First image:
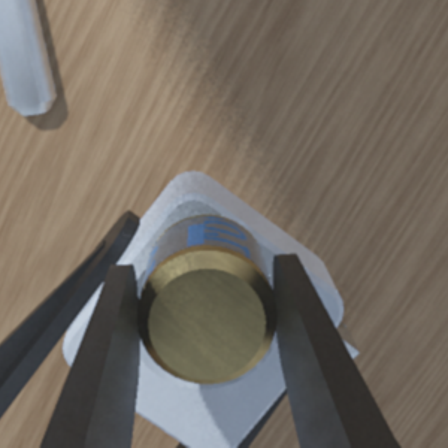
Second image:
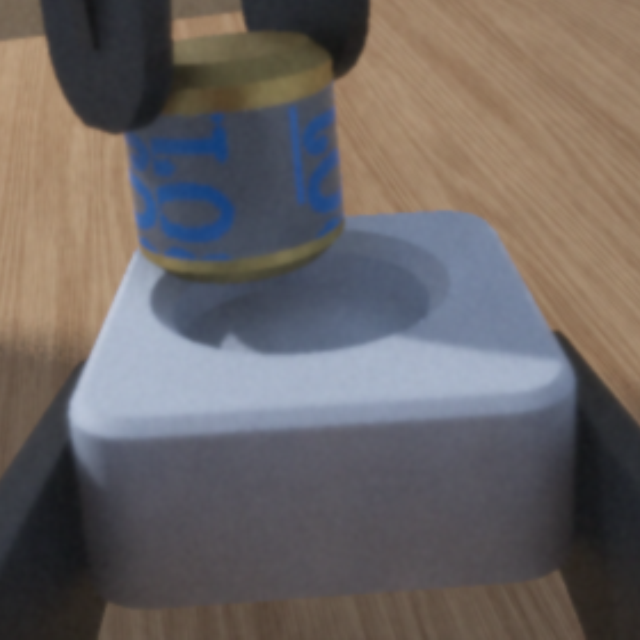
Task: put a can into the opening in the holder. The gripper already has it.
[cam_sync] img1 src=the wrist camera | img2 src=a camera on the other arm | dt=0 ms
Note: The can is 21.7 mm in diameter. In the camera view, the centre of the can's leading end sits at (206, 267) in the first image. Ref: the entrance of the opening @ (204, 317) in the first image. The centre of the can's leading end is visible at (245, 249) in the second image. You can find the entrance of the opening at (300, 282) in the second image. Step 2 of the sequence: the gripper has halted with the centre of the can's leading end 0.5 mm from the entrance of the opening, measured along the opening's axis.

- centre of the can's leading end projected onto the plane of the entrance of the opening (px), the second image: (245, 253)

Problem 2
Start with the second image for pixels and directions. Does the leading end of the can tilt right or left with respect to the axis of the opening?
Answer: right

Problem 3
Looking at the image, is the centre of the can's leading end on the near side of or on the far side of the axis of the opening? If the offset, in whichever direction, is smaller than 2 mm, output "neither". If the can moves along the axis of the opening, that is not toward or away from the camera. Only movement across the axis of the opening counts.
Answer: far side

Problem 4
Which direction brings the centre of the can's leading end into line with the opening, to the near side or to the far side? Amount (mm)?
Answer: near side, 8.5 mm
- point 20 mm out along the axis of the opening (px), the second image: (289, 84)
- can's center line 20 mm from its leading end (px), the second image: (224, 66)
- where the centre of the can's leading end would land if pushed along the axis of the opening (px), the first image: (206, 266)
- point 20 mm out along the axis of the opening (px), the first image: (207, 380)

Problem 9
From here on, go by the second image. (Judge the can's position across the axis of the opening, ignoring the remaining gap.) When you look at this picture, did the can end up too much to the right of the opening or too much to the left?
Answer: left

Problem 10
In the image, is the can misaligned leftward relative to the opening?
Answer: Yes
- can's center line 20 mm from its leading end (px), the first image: (207, 318)

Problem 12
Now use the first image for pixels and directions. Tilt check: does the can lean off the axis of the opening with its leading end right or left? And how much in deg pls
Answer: right, 1°
